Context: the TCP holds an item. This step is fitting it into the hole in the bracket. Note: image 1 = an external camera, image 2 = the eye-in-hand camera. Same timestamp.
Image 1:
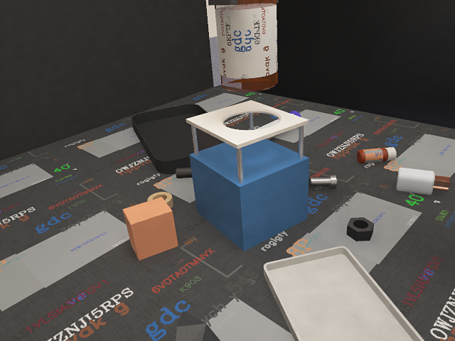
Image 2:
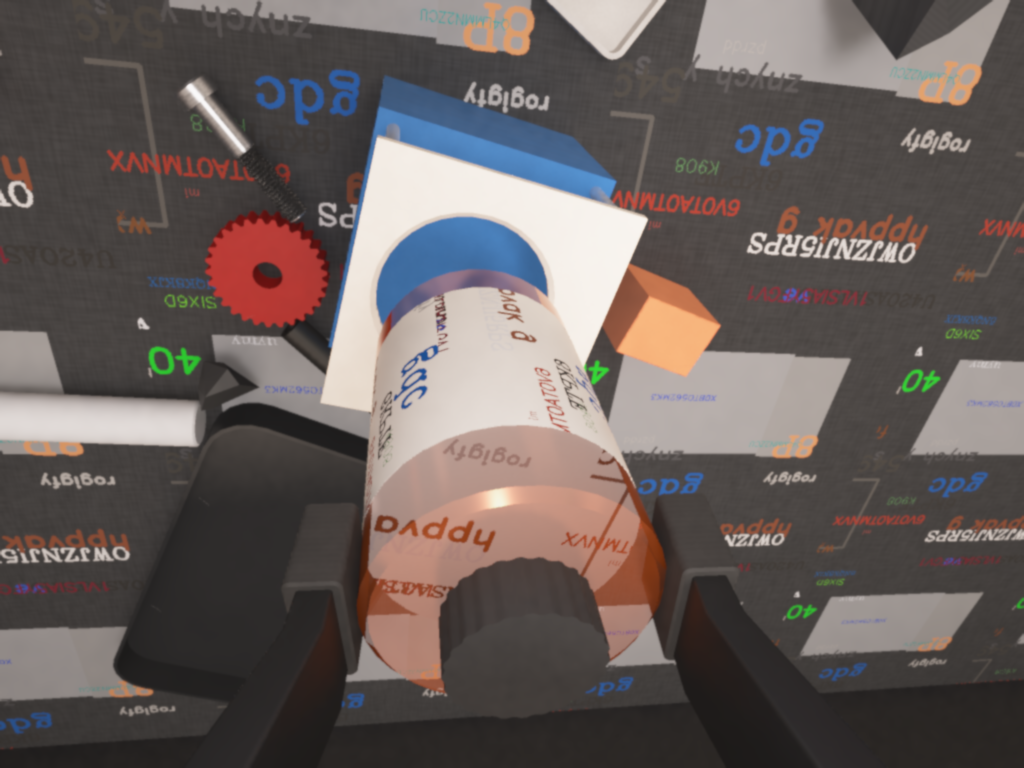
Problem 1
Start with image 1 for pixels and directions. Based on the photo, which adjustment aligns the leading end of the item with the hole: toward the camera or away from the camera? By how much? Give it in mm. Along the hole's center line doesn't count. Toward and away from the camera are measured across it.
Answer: 0.0 mm

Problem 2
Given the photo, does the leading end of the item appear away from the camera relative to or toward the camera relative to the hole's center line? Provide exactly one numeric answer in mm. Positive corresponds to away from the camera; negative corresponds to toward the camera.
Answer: 0.0

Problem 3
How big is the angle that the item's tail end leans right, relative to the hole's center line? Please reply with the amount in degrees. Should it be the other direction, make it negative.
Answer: 0

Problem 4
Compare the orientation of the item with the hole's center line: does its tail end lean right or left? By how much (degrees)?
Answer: 0 degrees
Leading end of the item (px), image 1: (249, 84)
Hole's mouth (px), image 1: (251, 118)
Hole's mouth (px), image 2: (464, 303)
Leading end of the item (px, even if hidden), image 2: (473, 356)
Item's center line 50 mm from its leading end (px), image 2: (491, 458)
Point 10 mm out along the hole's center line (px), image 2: (466, 315)
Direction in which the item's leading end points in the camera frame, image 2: [-0.13, -0.54, 0.83]
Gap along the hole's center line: 38.0 mm
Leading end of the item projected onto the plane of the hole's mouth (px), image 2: (464, 303)
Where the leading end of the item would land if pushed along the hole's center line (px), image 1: (251, 118)
